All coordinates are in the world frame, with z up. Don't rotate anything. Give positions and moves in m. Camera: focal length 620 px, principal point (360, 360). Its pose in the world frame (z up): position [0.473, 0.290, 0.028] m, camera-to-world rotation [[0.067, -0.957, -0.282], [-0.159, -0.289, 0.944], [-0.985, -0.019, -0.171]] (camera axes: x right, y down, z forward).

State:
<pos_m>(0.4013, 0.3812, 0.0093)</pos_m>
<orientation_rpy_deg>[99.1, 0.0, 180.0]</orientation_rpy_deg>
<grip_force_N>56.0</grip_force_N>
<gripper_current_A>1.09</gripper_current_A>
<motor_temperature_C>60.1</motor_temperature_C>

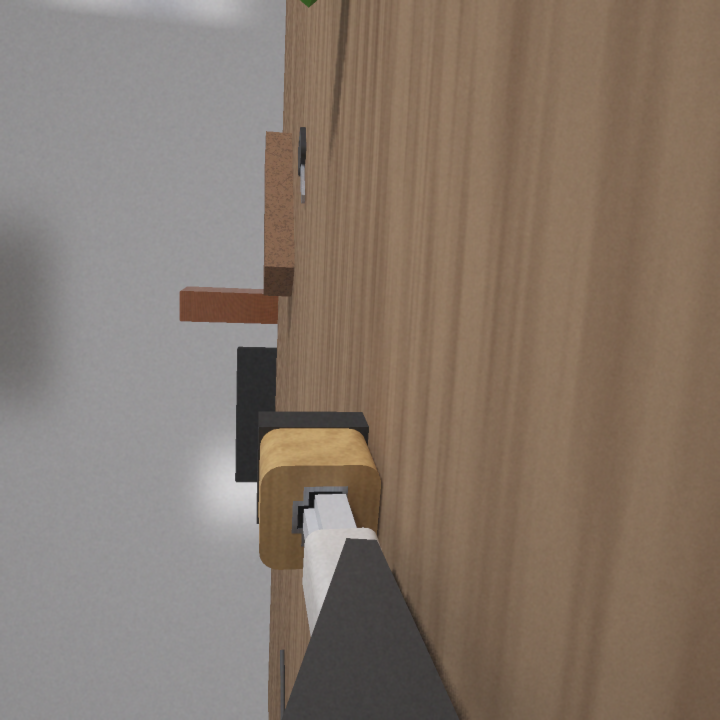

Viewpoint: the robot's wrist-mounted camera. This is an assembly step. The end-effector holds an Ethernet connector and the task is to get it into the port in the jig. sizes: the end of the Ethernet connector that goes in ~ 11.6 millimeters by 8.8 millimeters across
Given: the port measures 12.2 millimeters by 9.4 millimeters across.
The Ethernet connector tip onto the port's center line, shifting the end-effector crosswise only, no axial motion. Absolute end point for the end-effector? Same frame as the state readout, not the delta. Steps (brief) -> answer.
Now at (0.4013, 0.3812, 0.0093)
Move by (0.0000, 0.0000, 0.0009)
x: 0.4013 + 0.0000 = 0.4013
y: 0.3812 + 0.0000 = 0.3812
z: 0.0093 + 0.0009 = 0.0102
Answer: (0.4013, 0.3812, 0.0102)

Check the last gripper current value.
1.09 A
